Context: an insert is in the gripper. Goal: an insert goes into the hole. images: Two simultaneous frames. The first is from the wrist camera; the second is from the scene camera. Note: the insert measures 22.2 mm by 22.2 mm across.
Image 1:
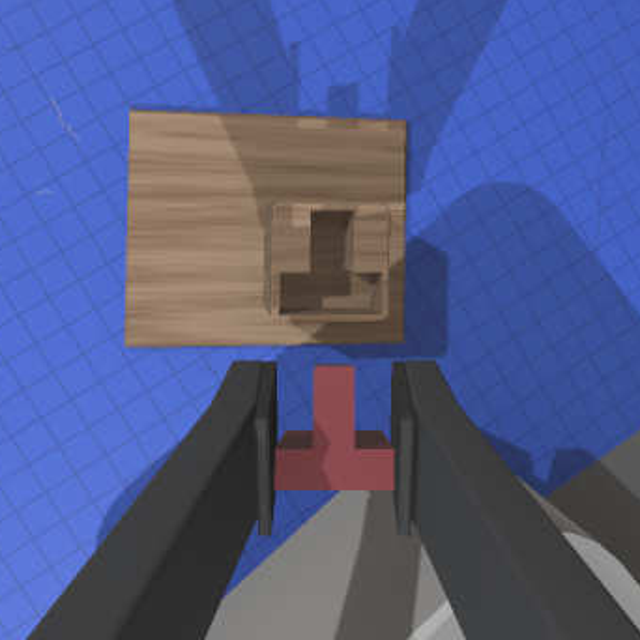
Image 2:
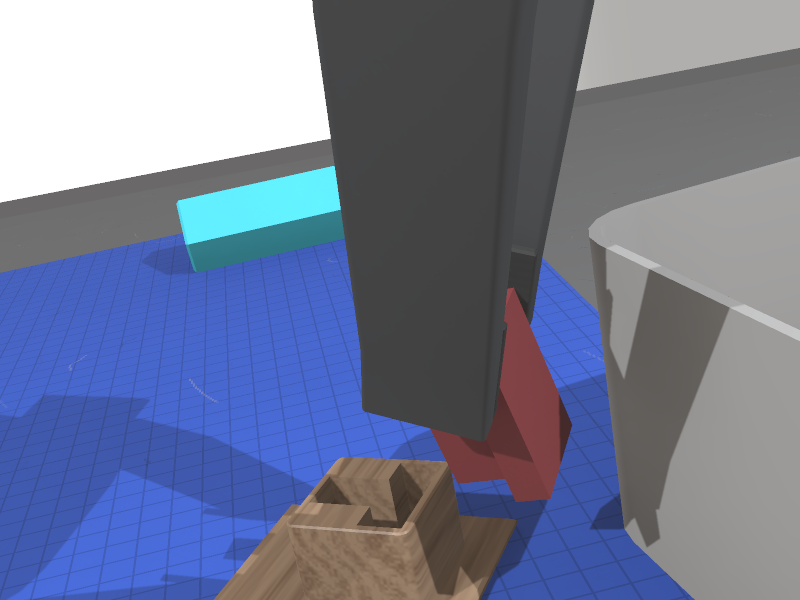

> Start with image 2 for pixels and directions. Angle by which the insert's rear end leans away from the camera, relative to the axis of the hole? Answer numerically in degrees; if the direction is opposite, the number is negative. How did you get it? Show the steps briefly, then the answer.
Leading end at [511, 465]
10 mm back along its center line: [493, 428]
If it were straight, that would be at [504, 422]
The difference has a component of 2.1 px toward the camera
At about 2.38 px/mm, that's 2.1 / 2.38 = 0.9 mm
Its rear end leans asin(0.9 / 10) = 5° that way, so its leading end points away from the camera
Answer: -5
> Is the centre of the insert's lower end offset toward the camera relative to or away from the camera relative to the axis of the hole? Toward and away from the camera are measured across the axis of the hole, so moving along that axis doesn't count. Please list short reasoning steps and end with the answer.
Leading end at [511, 465], hole at [370, 492]
Gap along the axis ≈ 8.7 mm
Pushed straight in, it lands at [517, 502]
Its miss has a component of 37.2 px toward the camera
Scale that way ≈ 2.45 px/mm
Offset = 37.2 / 2.45 = 15.2 mm
Answer: toward
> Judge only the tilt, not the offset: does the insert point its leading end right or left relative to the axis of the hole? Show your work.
Leading end at [511, 465]
10 mm back along its center line: [493, 428]
If it were straight, that would be at [504, 422]
The difference has a component of 11.7 px left
At about 4.98 px/mm, that's 11.7 / 4.98 = 2.3 mm
Its rear end leans asin(2.3 / 10) = 13° that way, so its leading end points right
Answer: right
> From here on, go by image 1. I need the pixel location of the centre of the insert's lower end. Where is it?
[333, 412]
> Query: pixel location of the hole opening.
[331, 262]
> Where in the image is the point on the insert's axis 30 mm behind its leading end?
[334, 425]
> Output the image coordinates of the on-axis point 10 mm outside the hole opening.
[339, 265]
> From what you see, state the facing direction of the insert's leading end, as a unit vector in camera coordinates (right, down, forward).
[0.00, 0.20, 0.98]
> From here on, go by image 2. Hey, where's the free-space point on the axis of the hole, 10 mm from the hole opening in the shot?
[361, 452]
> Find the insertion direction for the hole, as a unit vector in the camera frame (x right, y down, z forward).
[0.18, 0.92, 0.35]
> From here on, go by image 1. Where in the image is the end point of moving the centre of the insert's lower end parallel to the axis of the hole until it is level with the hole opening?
[327, 403]
